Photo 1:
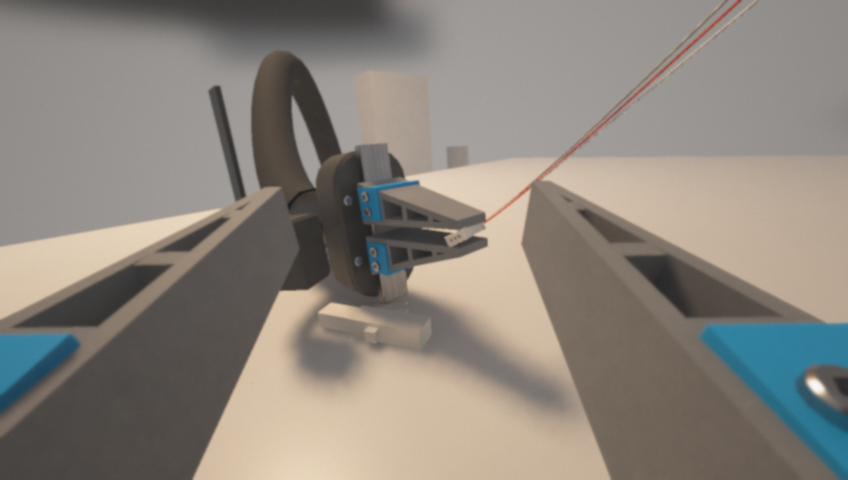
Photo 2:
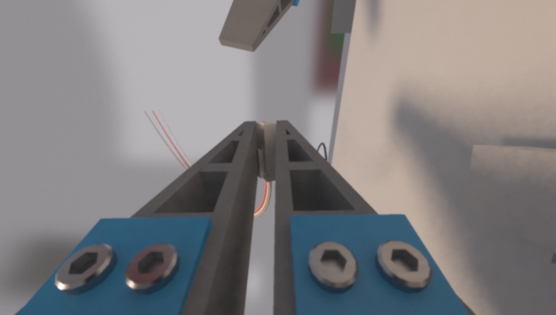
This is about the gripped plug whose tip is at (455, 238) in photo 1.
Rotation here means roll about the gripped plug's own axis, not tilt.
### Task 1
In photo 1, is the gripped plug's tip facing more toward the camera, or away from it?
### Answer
Toward
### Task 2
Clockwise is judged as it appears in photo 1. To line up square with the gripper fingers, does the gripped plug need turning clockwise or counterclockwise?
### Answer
Clockwise
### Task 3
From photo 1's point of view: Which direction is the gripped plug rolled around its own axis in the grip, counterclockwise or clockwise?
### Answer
Counterclockwise
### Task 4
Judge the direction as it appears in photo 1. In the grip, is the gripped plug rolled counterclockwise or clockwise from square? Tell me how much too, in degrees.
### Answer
Counterclockwise, 25 degrees
